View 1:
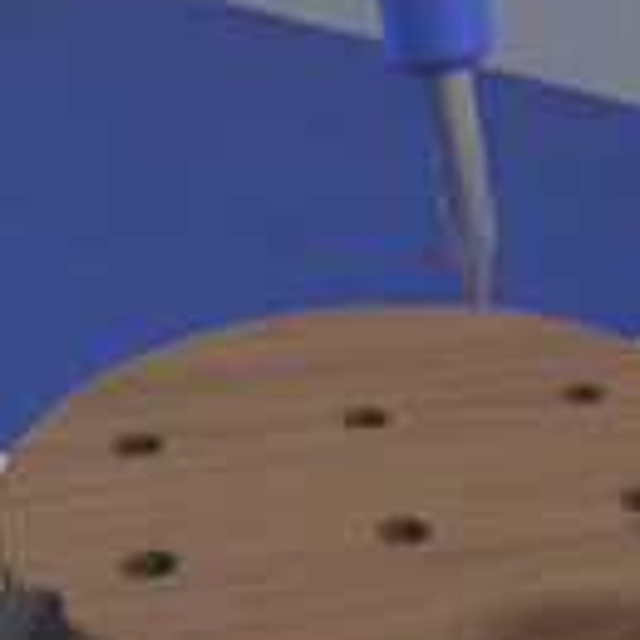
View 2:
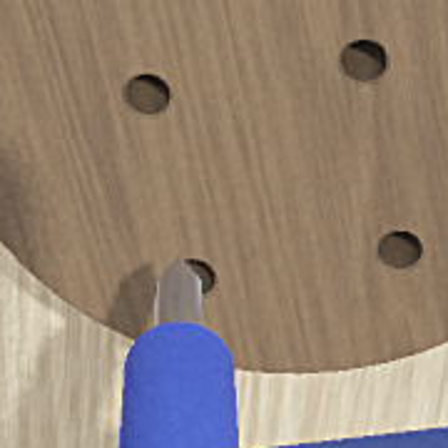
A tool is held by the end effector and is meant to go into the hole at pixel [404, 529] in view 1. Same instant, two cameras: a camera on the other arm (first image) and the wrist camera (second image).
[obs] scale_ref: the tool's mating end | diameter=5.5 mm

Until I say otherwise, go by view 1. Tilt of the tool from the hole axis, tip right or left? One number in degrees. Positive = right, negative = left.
7
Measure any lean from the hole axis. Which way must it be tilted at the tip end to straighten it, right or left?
left
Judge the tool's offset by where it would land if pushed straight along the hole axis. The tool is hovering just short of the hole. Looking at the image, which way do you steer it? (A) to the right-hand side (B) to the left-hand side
B
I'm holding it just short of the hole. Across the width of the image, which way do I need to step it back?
To the left.
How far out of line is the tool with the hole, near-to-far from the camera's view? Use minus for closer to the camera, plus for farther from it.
+6.5 mm
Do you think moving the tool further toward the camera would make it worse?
No
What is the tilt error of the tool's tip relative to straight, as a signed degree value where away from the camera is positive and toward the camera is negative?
-6°
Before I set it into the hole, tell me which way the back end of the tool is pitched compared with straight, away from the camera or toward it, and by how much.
Away from the camera by 6°
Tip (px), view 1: [482, 305]
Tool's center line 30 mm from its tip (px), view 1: [441, 52]
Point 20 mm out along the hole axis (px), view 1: [397, 378]
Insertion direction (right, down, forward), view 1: [0.00, 0.91, 0.42]
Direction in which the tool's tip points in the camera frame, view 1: [0.14, 0.93, 0.33]
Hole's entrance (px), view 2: [147, 96]
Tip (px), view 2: [179, 259]
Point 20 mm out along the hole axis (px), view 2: [129, 166]
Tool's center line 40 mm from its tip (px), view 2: [179, 415]
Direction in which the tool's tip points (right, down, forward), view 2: [0.00, -0.33, 0.94]
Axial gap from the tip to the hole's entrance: 26.0 mm
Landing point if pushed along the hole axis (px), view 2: [197, 161]
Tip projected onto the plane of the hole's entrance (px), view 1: [486, 498]
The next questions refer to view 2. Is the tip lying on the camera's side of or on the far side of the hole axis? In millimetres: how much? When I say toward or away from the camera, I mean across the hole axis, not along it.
Far side, 8.3 mm
